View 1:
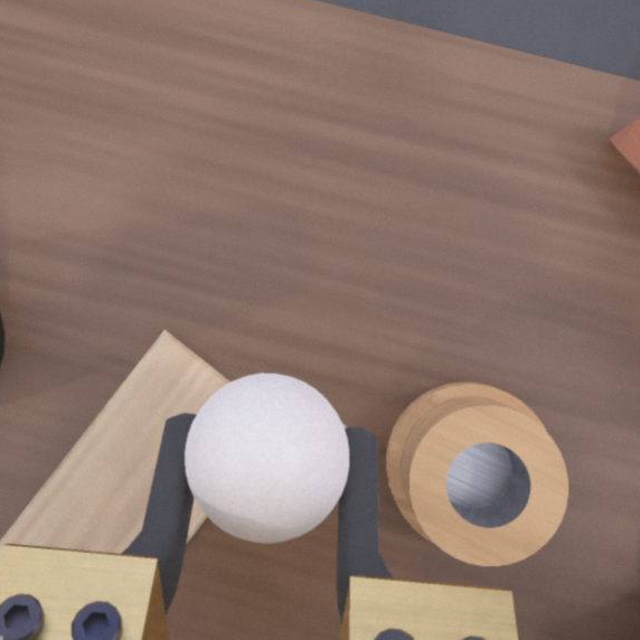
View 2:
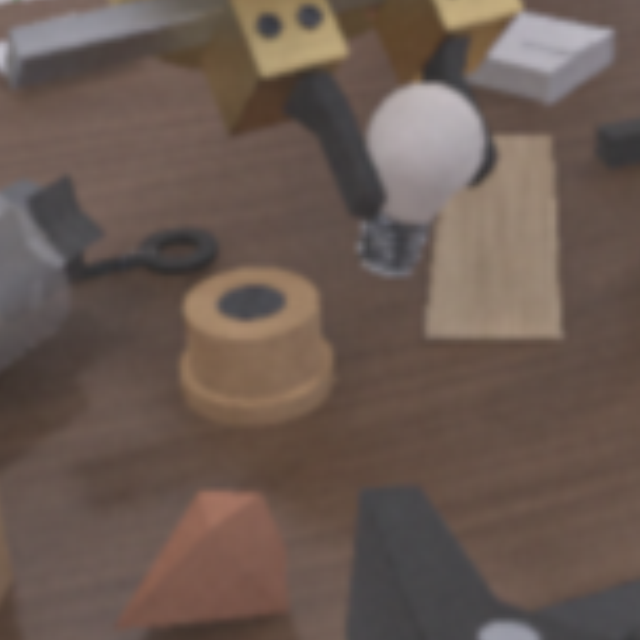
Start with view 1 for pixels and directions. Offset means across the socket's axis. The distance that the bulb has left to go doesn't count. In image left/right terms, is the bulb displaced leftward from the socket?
Yes

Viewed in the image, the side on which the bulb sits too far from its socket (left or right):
Left

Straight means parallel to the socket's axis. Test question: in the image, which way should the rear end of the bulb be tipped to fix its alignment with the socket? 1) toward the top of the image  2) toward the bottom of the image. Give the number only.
2

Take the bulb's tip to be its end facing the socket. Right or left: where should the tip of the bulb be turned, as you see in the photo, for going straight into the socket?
left

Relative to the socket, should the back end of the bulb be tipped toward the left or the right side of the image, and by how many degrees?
Toward the right side, 18 degrees

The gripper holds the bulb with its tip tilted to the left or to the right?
The tip is tilted to the right.

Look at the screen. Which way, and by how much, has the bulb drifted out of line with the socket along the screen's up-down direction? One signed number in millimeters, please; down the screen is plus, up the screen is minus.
-4.9 mm
